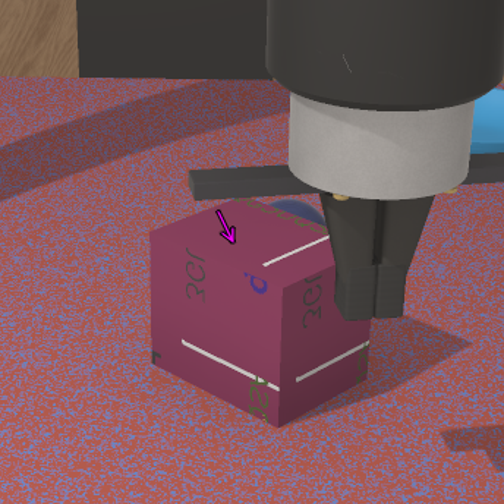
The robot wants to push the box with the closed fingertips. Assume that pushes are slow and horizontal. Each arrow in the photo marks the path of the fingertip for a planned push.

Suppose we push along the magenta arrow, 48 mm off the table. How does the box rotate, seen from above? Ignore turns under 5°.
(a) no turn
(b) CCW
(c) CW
a
